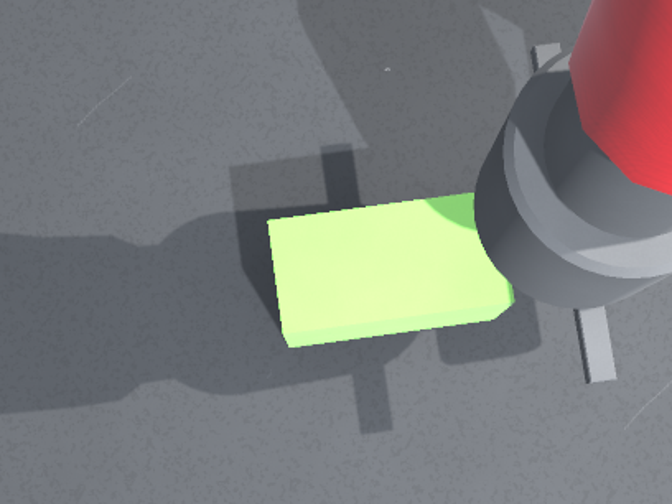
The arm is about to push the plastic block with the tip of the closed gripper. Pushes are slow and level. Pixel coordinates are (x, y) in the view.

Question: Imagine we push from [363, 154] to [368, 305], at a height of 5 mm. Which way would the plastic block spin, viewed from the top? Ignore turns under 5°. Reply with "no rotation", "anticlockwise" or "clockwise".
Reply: anticlockwise
